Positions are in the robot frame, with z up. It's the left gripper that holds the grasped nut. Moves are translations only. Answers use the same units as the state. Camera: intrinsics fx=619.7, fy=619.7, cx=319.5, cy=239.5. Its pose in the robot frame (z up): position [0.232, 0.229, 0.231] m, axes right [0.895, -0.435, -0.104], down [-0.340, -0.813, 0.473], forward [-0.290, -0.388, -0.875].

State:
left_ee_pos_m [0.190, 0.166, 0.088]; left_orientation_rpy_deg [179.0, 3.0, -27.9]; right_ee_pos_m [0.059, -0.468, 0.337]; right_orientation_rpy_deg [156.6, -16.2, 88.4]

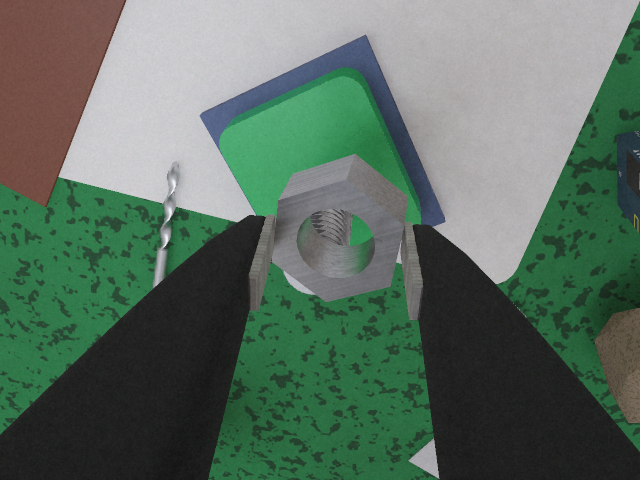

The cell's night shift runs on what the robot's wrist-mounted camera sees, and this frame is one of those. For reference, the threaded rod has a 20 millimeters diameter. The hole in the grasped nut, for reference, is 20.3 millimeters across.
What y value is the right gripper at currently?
-0.468

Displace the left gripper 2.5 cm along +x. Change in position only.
[0.025, 0.000, 0.000]

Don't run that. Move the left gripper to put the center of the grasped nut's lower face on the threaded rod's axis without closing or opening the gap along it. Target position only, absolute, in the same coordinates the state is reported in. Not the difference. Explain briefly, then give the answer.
Now at [0.190, 0.166, 0.088]
Move by [-0.017, -0.014, 0.000]
x: 0.190 - 0.017 = 0.173
y: 0.166 - 0.014 = 0.152
z: 0.088 + 0.000 = 0.088
Answer: [0.173, 0.152, 0.088]
